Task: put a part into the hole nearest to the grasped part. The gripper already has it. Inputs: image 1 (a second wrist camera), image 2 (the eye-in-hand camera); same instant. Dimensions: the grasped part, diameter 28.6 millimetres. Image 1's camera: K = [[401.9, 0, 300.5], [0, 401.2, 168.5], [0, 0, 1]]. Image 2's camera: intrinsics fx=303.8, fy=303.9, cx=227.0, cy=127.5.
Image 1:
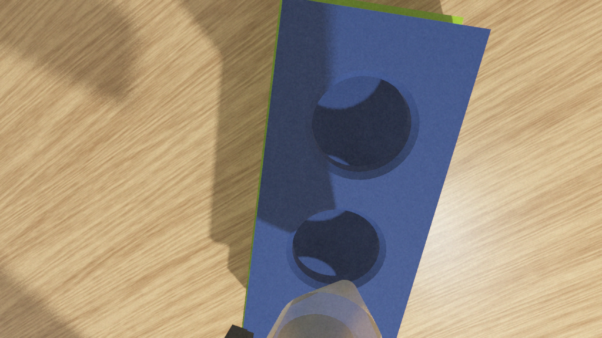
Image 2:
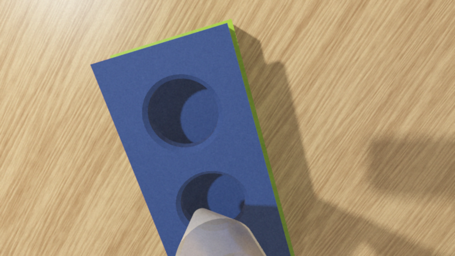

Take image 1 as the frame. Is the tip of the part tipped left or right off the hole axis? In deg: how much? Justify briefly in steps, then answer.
Tip at [345, 289]
20 mm back along its center line: [332, 328]
If it were straight, that would be at [351, 337]
The difference has a component of 17.9 px left
At about 3.66 px/mm, that's 17.9 / 3.66 = 4.9 mm
Its back end leans asin(4.9 / 20) = 14° that way, so its tip points right
Answer: 14 degrees right
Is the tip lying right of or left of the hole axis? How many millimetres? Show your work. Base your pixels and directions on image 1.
Tip at [345, 289], hole at [336, 251]
Gap along the axis ≈ 14.5 mm
Pushed straight in, it lands at [342, 263]
Its miss has a component of 5.1 px right
Scale that way ≈ 2.85 px/mm
Offset = 5.1 / 2.85 = 1.8 mm
Answer: 1.8 mm right
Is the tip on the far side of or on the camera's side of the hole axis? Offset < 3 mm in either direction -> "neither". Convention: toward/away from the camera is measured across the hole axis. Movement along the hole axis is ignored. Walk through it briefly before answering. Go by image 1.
Image 1: tip at [345, 289], hole at [336, 251]
Image 2: tip at [201, 215], hole at [212, 205]
Let g be the gap along the axis, d the offset away from image 1's camera, and s the offset to the right in image 1
s ≈ 1.8 mm
In image 1 it looks 12.3 mm out along the axis: 0.55 g + 0.83 d - 0.01 s = 12.3
In image 2 it looks 4.7 mm out along the axis: 0.51 g - 0.69 d + 0.52 s = 4.7
Solving: g = 14.5 mm, d = 5.2 mm
Answer: far side
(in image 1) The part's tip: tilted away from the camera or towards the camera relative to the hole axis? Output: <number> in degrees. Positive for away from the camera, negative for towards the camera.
9
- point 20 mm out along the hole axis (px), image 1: [339, 288]
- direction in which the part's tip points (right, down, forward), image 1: [0.28, -0.24, 0.93]
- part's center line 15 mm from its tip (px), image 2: [209, 236]
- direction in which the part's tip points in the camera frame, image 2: [-0.29, -0.26, 0.92]
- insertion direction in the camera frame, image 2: [0.00, -0.28, 0.96]
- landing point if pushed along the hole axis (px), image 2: [203, 198]
